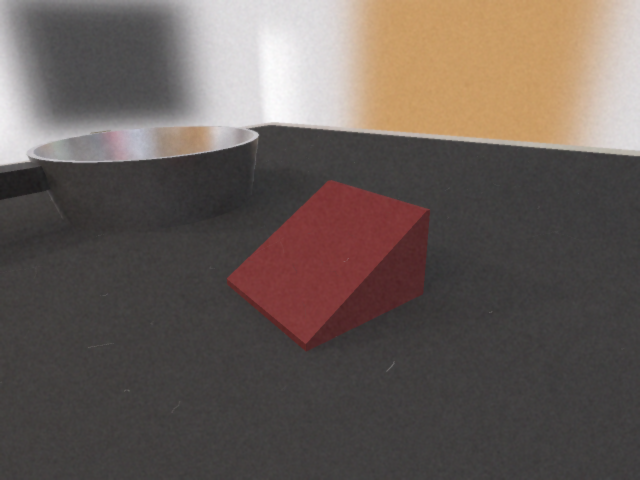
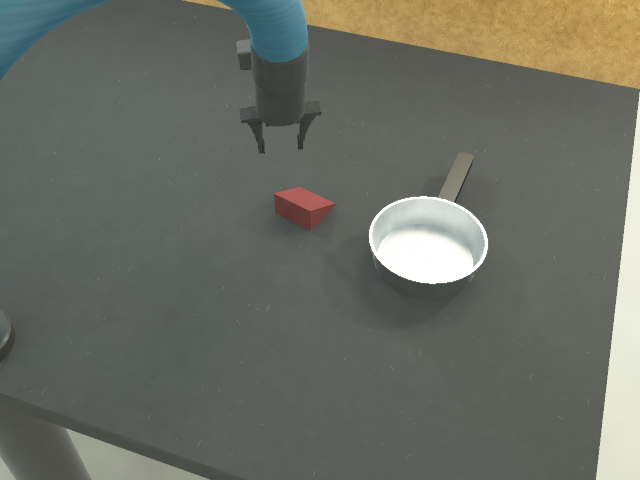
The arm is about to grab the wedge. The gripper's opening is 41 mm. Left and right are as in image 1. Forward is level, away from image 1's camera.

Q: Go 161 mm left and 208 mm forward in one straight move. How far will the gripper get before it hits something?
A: All the way
